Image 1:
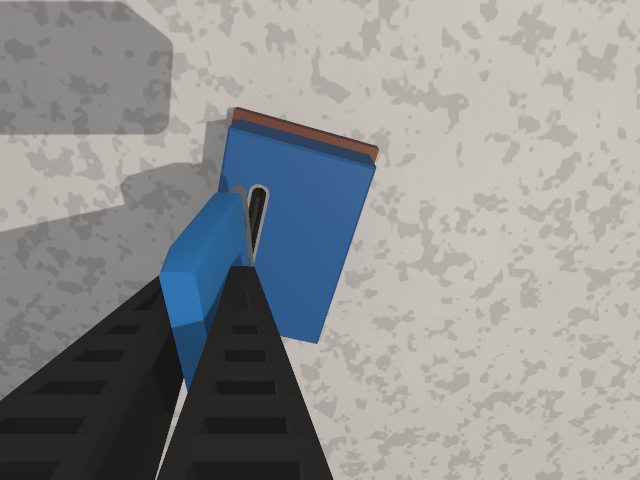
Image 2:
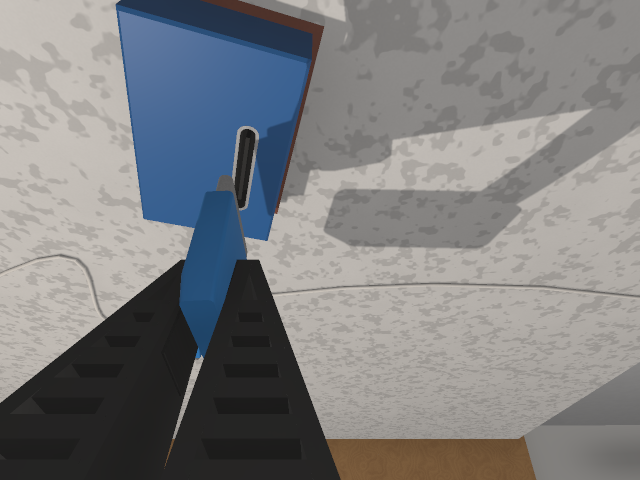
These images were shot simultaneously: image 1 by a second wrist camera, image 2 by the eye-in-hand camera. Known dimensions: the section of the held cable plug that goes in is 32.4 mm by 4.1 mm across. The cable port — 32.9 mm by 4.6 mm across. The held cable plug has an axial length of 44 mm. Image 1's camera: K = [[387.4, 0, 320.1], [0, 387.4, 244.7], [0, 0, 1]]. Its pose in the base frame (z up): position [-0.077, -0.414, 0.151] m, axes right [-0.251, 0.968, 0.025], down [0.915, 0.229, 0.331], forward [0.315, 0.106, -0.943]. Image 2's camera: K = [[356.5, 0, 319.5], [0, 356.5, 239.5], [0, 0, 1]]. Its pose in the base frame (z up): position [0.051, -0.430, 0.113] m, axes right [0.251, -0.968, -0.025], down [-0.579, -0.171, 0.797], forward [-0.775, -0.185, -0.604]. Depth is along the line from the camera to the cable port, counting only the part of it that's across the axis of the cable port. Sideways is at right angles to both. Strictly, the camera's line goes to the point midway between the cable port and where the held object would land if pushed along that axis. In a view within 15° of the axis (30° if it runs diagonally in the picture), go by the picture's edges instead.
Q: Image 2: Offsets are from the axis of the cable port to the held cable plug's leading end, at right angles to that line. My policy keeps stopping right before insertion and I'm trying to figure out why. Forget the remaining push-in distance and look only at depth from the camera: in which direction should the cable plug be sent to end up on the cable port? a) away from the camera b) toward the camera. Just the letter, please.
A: b
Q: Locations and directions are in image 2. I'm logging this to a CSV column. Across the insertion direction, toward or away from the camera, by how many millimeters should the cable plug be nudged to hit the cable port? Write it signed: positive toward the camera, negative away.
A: 5.7
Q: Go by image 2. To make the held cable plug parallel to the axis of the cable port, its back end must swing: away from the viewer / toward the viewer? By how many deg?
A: away, 5 deg
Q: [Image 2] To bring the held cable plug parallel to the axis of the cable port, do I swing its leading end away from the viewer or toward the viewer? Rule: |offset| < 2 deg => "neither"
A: toward
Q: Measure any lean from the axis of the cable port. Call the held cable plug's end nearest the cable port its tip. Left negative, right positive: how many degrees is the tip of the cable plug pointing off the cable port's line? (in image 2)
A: -2°
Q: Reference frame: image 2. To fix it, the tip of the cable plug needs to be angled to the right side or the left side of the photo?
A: It needs to be angled to the right side.
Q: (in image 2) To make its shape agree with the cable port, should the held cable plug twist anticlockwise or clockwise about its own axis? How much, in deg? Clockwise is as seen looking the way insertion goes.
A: clockwise, 15 deg
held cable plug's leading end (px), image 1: (244, 236)
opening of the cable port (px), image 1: (250, 233)
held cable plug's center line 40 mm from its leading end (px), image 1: (198, 327)
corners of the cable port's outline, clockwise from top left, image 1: (253, 186), (267, 190), (248, 274), (235, 271)
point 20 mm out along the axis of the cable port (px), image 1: (239, 259)
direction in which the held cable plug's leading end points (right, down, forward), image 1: [0.07, -0.48, 0.87]
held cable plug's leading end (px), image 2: (234, 218)
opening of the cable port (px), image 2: (242, 172)
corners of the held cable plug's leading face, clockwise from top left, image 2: (217, 175), (232, 175), (248, 253), (236, 254)
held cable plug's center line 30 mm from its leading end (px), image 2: (221, 294)
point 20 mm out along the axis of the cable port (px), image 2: (233, 213)
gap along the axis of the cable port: 1.61 cm
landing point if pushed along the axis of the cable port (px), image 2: (242, 185)
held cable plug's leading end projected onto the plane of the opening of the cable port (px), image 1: (253, 217)
